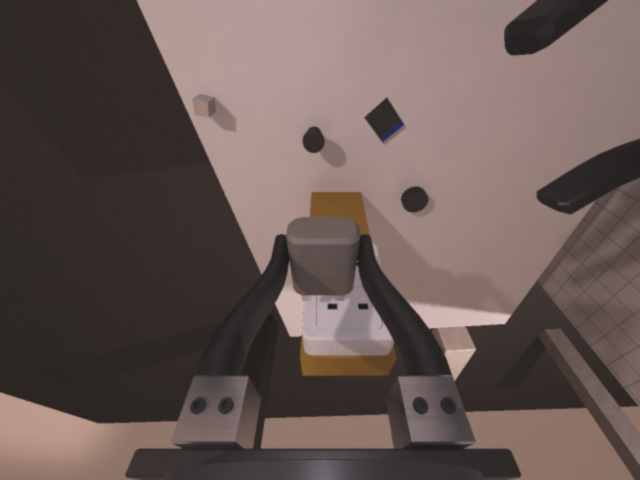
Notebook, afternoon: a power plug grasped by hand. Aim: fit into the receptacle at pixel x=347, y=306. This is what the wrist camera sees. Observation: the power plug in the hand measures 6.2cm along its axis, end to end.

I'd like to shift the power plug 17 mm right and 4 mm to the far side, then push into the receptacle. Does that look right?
Yes. It's already straight, so go ahead.

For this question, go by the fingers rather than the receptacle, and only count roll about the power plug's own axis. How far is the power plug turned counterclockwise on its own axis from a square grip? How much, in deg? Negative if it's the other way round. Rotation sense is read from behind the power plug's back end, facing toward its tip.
0
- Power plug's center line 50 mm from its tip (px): [323, 245]
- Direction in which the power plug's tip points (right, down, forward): [0.00, 0.73, 0.68]
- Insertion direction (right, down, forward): [0.00, 0.73, 0.68]
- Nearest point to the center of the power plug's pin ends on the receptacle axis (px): [349, 296]
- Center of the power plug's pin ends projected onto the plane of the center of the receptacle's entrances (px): [323, 309]
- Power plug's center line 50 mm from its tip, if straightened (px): [323, 245]
